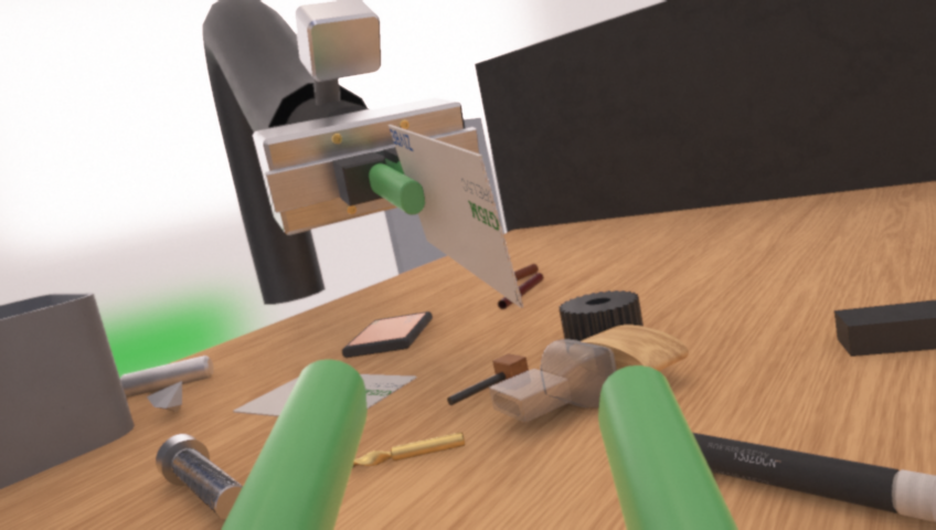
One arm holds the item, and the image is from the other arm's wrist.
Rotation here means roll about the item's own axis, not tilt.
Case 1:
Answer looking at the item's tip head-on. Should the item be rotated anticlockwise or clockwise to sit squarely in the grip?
clockwise

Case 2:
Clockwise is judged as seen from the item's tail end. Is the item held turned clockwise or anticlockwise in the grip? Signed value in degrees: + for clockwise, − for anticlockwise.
9

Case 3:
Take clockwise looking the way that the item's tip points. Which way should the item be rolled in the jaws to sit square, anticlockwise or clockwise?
anticlockwise

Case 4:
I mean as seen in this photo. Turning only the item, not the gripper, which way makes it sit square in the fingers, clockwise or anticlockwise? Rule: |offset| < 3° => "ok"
clockwise
